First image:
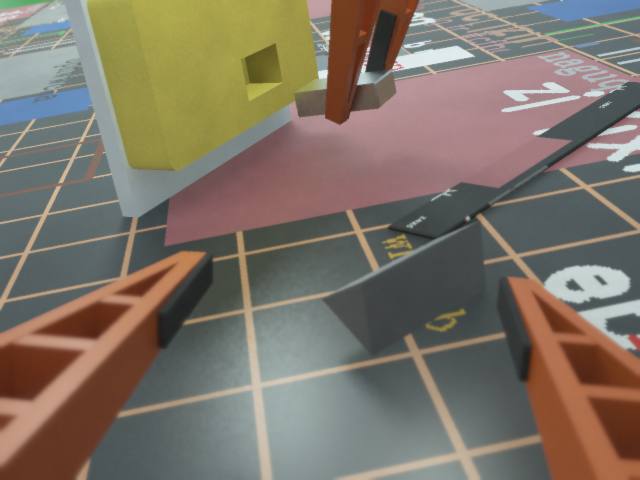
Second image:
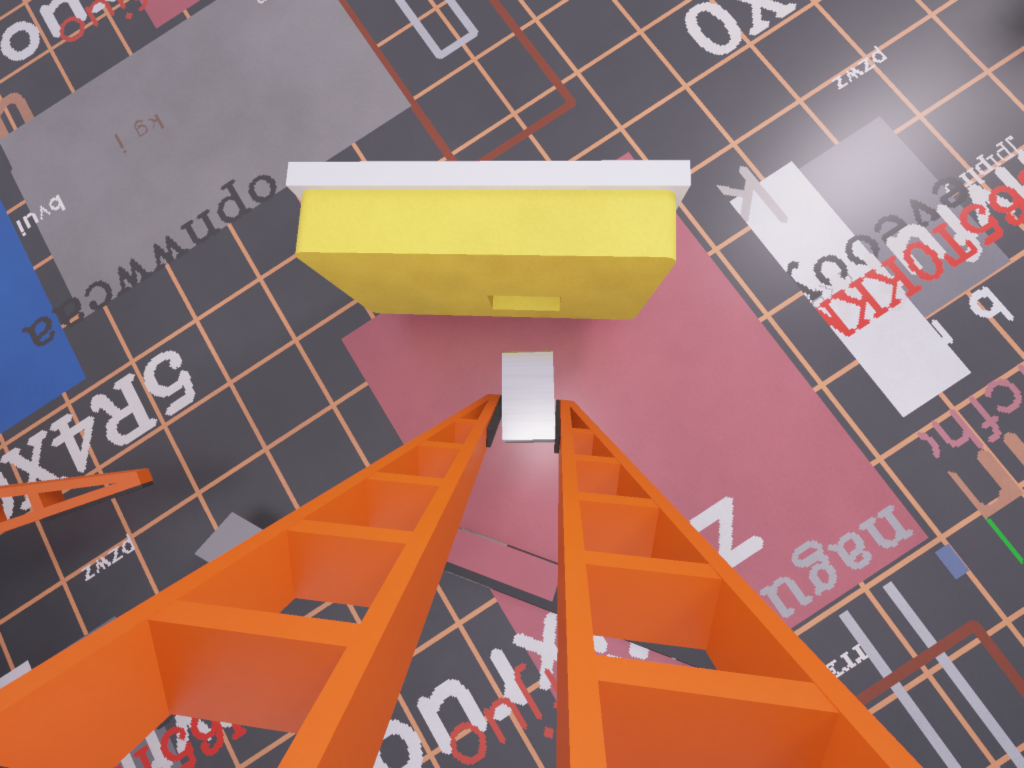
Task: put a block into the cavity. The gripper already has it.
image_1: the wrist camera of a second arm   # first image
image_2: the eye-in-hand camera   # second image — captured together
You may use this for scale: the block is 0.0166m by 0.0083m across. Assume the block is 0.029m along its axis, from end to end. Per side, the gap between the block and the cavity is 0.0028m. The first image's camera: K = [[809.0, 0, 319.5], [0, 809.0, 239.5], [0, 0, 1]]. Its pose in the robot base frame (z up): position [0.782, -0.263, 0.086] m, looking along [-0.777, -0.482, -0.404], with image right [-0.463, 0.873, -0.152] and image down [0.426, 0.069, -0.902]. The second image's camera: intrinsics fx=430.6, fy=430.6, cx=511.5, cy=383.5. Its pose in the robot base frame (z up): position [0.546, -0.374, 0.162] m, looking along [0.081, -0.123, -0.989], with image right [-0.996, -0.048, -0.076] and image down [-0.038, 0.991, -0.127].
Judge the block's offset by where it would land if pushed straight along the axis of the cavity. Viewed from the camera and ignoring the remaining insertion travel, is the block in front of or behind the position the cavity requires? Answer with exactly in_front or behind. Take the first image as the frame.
behind
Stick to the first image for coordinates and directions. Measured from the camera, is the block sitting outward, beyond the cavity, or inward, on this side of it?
Outward
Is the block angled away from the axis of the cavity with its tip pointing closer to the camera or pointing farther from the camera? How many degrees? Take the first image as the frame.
Closer, 2.4 degrees
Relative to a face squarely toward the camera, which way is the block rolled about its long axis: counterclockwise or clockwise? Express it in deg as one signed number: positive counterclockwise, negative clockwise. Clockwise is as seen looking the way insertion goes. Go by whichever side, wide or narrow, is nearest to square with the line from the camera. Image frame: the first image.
13.3
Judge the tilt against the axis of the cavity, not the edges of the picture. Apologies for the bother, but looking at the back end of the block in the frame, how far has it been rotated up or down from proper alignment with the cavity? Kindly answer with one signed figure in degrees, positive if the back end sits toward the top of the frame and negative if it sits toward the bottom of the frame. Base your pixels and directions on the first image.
+5.1°
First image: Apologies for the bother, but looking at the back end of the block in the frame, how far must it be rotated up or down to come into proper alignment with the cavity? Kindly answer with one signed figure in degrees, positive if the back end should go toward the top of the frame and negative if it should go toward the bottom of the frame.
-5.1°
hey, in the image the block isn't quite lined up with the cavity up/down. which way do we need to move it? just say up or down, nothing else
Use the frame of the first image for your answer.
up
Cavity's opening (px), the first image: x=262, y=71
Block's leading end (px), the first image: x=305, y=98
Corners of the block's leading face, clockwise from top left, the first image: x=293, y=94, x=312, y=81, x=317, y=101, x=298, y=115
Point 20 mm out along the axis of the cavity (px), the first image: x=314, y=69
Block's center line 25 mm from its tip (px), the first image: x=374, y=89
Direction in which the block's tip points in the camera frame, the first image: [-0.89, 0.03, 0.46]
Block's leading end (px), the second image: x=527, y=354
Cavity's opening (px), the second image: x=524, y=303
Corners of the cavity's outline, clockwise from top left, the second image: x=487, y=295, x=560, y=297, x=559, y=310, x=492, y=309
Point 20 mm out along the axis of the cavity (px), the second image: x=521, y=365
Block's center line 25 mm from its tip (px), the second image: x=529, y=428
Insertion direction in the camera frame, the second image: [0.05, -0.99, 0.12]
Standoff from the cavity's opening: 14.4 mm
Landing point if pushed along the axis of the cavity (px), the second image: x=529, y=312
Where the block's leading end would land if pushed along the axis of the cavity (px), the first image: x=269, y=98
